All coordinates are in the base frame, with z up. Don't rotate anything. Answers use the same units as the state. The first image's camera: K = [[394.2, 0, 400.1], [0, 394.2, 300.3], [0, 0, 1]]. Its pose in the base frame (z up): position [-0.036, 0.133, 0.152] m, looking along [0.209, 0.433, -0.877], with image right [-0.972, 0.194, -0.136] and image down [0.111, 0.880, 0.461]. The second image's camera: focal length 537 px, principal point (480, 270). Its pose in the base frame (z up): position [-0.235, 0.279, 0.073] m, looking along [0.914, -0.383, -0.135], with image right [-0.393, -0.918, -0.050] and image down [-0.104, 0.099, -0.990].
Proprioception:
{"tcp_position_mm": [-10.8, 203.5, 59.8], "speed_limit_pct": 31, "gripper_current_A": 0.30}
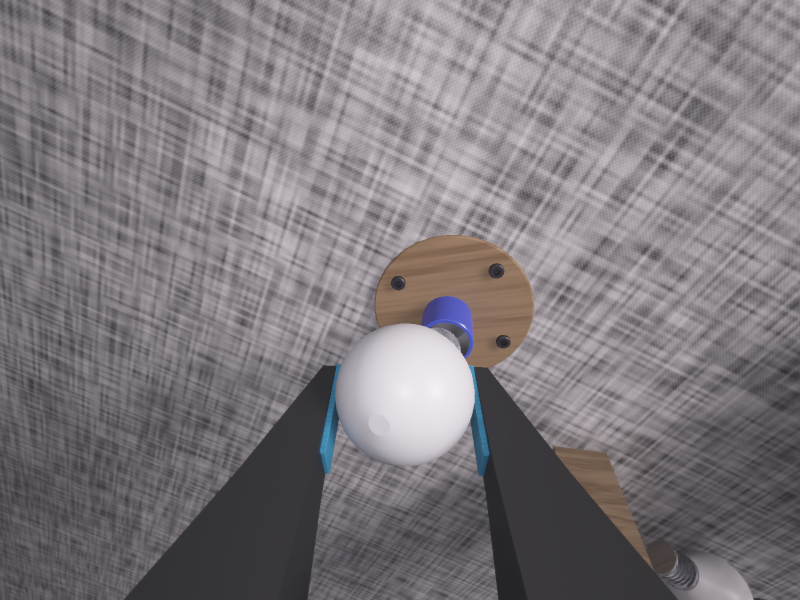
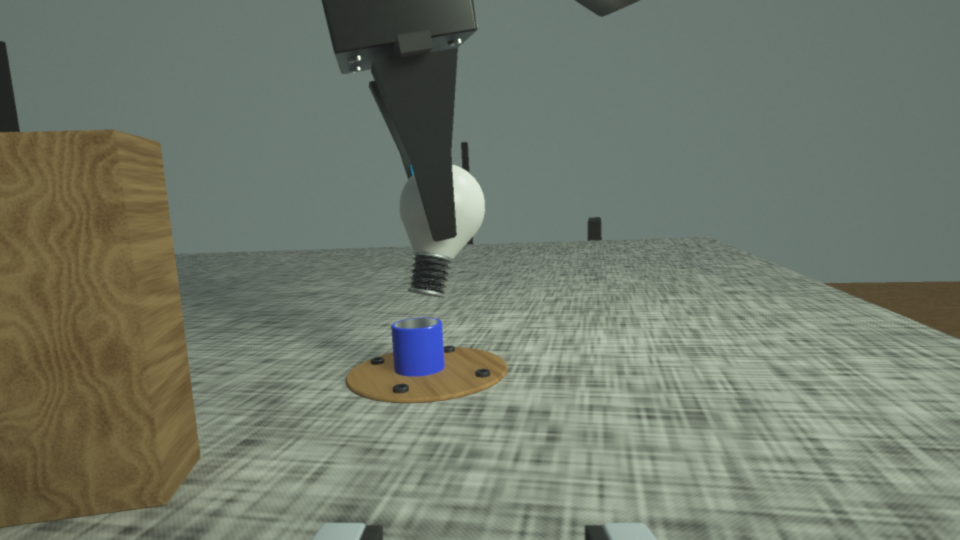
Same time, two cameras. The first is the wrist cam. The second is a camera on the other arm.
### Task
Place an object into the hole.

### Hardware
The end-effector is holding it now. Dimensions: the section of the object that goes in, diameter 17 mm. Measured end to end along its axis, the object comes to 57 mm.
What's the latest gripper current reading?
0.30 A
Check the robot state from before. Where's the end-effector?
[-10.8, 203.5, 59.8]
